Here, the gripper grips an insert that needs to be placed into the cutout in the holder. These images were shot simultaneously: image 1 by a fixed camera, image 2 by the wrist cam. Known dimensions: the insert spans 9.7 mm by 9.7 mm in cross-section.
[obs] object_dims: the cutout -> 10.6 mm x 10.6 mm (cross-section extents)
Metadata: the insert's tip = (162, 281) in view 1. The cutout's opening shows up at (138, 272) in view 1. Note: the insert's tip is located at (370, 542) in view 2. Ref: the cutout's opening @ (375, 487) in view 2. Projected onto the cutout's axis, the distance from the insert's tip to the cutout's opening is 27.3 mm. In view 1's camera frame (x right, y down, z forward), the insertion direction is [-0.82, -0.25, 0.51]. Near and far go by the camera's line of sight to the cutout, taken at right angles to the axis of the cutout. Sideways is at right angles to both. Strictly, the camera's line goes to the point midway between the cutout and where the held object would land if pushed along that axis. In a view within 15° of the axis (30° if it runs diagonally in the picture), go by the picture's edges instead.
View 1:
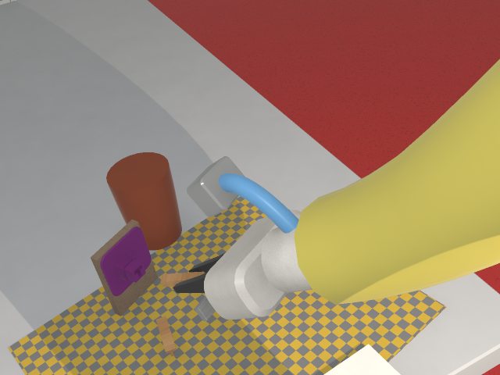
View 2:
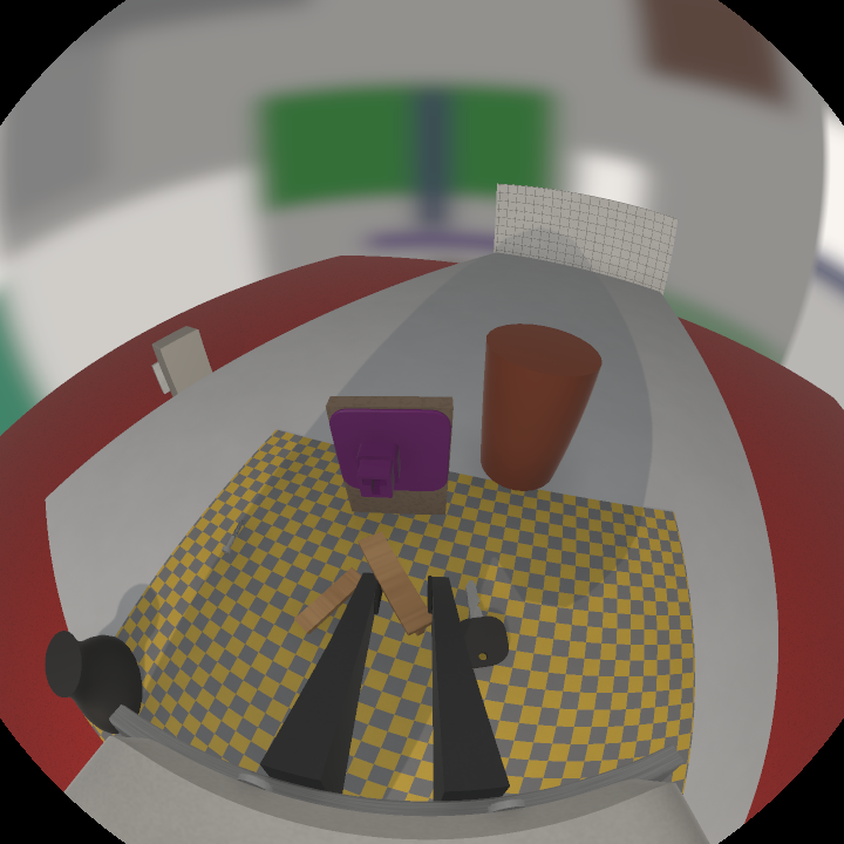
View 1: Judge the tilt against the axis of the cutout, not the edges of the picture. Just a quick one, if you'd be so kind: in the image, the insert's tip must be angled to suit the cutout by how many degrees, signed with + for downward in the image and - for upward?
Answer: -26°

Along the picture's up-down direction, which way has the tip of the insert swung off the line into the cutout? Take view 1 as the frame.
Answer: Downward

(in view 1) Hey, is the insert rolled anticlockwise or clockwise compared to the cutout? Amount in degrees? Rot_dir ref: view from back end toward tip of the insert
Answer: 2 degrees clockwise

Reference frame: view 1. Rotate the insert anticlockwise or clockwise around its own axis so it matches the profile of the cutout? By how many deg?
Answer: 2 degrees anticlockwise

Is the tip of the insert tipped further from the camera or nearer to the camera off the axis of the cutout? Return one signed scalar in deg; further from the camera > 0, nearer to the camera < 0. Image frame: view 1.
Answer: -17

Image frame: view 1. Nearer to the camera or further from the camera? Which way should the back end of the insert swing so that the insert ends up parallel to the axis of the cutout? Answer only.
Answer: Nearer

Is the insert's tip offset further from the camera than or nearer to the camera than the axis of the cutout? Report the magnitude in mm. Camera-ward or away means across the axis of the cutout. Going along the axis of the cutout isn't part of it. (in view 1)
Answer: 2 mm further

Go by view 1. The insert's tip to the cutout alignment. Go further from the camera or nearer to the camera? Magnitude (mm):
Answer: 2 mm nearer
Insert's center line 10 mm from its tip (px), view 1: (173, 281)
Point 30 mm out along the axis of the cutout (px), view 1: (163, 283)
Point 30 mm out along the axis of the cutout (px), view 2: (365, 546)
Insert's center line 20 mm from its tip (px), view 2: (394, 584)
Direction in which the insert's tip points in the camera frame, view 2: [-0.49, -0.54, 0.69]
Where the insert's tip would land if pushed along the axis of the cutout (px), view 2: (379, 488)
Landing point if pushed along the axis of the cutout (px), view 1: (140, 272)

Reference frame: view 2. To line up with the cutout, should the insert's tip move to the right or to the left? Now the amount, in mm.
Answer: 2 mm left
